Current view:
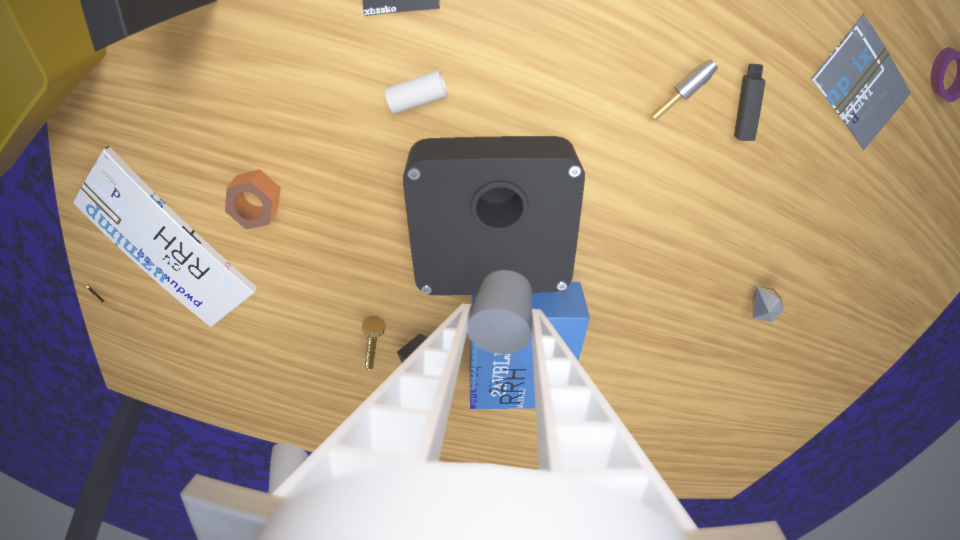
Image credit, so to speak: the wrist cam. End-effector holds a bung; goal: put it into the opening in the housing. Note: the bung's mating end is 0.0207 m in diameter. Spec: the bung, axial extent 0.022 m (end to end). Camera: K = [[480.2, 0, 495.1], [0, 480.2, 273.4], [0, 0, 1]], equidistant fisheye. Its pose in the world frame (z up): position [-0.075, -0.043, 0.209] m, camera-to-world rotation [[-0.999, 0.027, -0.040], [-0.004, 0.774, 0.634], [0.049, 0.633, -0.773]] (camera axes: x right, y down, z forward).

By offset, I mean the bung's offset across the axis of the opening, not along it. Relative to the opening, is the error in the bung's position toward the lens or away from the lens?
Away from the lens
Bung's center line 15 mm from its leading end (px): (501, 318)
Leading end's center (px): (506, 289)
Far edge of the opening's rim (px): (501, 227)
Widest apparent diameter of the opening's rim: 48 px
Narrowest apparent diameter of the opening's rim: 40 px
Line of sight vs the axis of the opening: 32°
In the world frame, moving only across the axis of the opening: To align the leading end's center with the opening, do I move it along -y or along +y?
-y
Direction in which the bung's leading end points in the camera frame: [0.14, -0.63, 0.77]
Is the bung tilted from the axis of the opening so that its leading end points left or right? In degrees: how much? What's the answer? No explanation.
Right, 11°
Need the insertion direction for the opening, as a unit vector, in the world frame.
[0.00, 0.00, -1.00]
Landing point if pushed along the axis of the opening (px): (499, 218)
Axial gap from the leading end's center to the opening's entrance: 49 mm
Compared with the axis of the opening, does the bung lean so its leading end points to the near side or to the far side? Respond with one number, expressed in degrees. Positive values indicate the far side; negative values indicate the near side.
1
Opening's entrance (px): (499, 208)
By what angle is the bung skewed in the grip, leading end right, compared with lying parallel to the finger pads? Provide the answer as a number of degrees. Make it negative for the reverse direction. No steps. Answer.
4
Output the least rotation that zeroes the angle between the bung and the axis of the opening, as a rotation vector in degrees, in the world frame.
[0, -11, 0]
